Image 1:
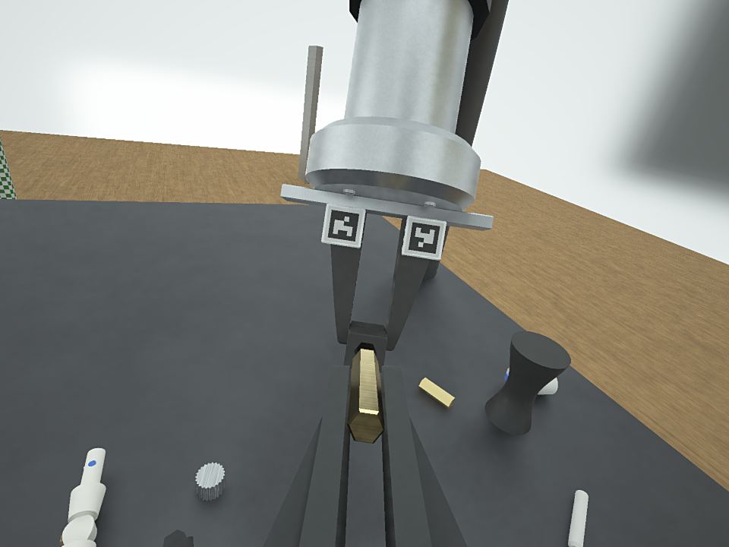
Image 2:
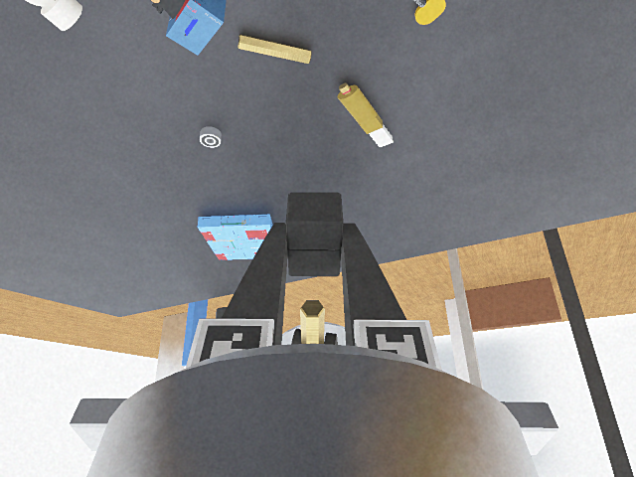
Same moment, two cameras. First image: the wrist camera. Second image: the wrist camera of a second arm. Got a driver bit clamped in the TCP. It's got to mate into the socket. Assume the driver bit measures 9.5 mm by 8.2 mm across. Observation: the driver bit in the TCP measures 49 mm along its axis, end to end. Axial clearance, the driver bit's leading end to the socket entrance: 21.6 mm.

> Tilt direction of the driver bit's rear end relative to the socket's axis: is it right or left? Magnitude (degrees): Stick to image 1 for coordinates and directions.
0 degrees
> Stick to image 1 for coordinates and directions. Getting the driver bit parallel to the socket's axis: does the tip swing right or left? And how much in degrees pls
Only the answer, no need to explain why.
0 degrees
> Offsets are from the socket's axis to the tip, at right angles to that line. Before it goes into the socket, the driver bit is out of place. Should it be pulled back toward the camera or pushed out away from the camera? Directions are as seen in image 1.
Pushed out
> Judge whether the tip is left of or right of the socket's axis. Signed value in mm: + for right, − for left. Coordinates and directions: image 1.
0.0
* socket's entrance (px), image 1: (365, 352)
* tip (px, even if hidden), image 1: (365, 360)
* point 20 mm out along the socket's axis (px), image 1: (365, 369)
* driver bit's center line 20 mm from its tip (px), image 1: (365, 380)
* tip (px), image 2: (312, 307)
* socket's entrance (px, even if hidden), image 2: (314, 260)
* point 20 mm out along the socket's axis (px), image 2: (314, 296)
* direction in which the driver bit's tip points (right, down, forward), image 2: [0.00, -0.73, -0.68]
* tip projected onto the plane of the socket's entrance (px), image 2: (312, 268)
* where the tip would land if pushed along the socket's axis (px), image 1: (365, 343)
